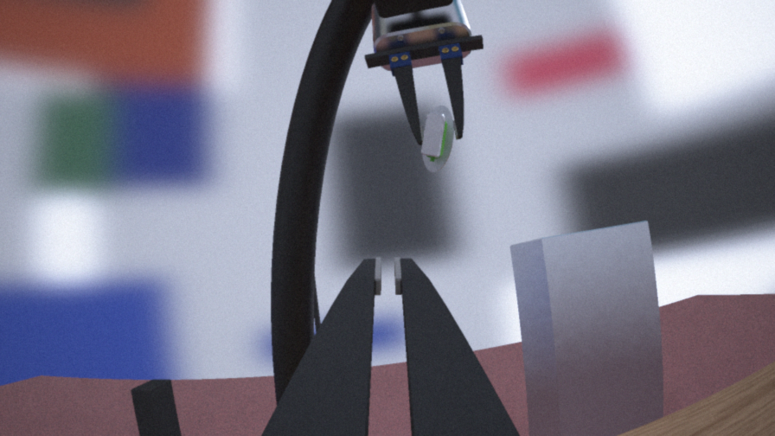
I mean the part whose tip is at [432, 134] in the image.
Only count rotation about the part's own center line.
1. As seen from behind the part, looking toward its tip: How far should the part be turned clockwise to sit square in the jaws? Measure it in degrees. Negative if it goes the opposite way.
18.6
